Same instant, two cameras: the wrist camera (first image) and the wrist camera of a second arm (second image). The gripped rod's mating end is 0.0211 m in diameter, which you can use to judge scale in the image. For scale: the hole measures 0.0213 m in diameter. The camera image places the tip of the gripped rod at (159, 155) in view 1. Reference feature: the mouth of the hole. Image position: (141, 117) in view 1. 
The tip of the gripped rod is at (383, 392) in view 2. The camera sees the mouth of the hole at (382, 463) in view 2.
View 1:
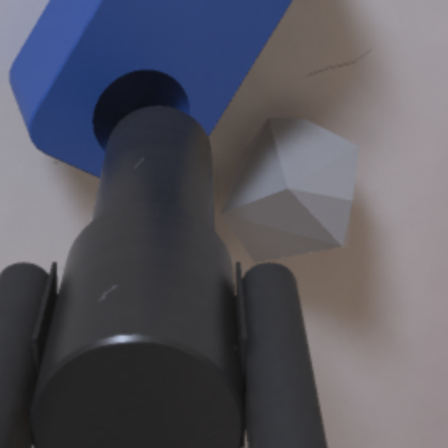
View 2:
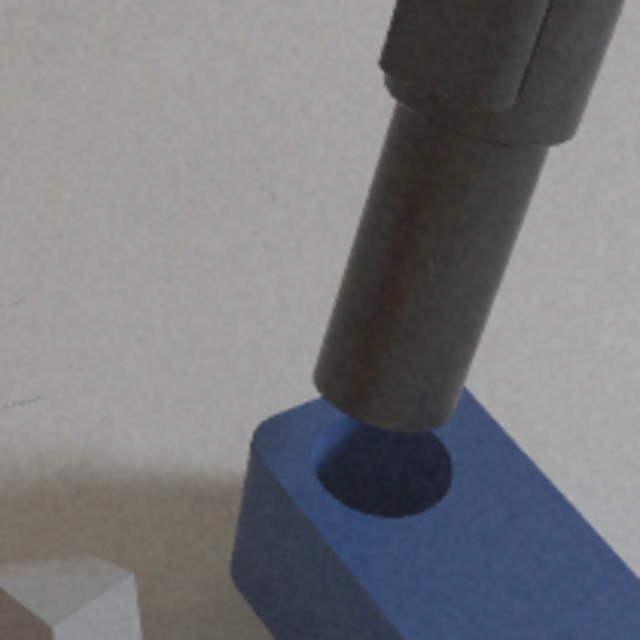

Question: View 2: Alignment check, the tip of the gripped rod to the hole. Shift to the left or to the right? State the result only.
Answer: right

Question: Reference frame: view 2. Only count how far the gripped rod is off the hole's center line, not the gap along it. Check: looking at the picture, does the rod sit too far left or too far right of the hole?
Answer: Too far left

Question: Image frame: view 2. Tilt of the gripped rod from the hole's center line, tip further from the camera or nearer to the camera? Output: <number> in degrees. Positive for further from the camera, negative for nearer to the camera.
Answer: -17

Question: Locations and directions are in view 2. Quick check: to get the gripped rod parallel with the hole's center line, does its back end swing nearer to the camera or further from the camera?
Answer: nearer

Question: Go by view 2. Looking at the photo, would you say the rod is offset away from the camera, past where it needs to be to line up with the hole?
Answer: Yes

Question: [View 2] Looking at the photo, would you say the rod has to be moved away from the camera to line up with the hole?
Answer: No
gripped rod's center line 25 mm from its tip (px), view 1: (154, 216)
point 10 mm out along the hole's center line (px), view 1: (154, 135)
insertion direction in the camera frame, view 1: [-0.31, -0.29, 0.91]
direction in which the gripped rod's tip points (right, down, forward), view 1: [0.00, -0.30, 0.96]
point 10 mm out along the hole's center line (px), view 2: (394, 418)
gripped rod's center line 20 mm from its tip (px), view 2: (424, 269)
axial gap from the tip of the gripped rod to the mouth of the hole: 13.9 mm
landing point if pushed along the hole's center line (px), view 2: (367, 456)
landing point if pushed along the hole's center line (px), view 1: (141, 128)
